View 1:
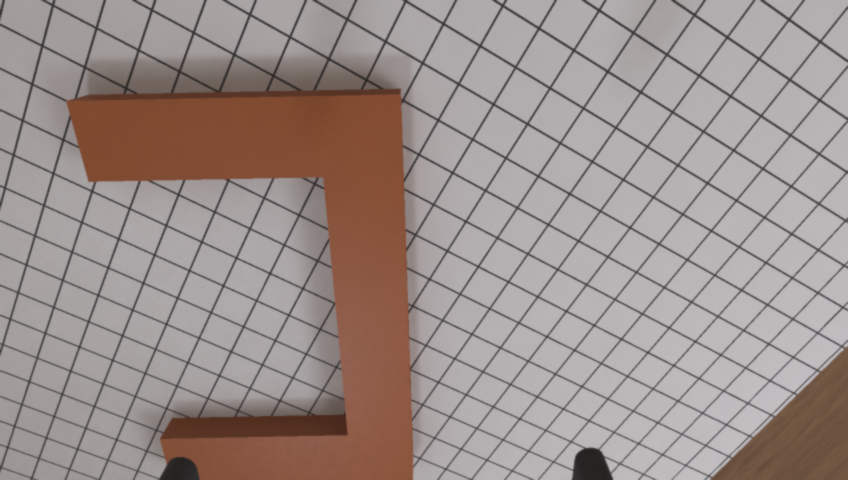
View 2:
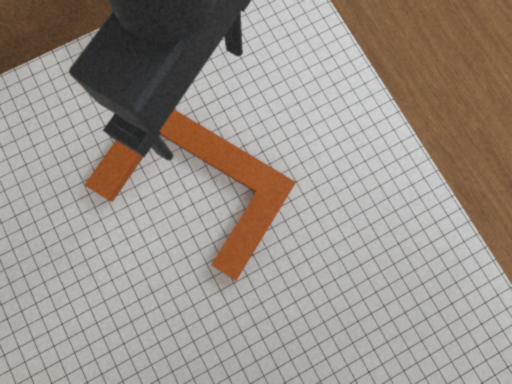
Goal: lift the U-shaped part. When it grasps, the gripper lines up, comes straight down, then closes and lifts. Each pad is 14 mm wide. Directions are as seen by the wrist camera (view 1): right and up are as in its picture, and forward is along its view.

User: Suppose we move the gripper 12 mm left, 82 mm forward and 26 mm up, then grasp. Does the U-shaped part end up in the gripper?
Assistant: Yes.
